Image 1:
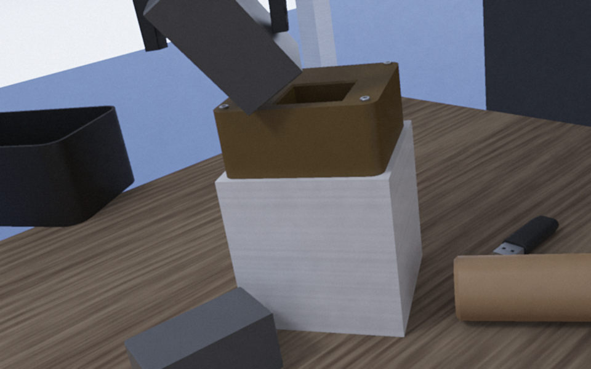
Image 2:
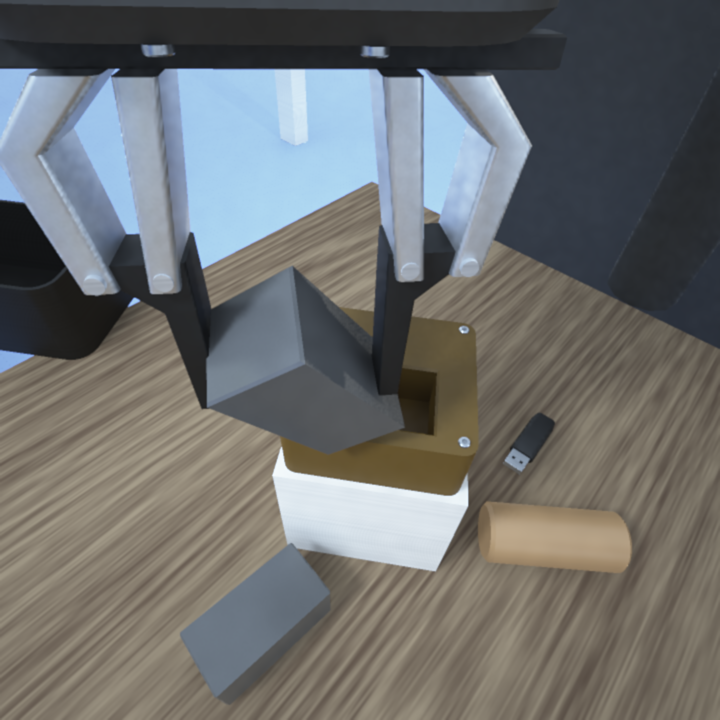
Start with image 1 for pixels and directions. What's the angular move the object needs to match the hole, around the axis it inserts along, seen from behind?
16 degrees clockwise
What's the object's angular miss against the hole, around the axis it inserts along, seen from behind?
16 degrees counterclockwise
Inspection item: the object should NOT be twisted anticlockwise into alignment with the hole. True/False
True
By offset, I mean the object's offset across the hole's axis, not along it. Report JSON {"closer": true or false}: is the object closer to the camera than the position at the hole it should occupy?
{"closer": true}
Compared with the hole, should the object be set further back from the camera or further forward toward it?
Further back
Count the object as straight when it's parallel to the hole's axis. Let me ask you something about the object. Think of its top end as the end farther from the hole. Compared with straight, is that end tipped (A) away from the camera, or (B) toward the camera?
B
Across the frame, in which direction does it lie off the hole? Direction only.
left
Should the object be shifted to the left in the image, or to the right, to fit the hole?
It should be shifted to the right.
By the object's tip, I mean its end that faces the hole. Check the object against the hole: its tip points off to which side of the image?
Right
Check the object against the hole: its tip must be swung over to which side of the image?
Left
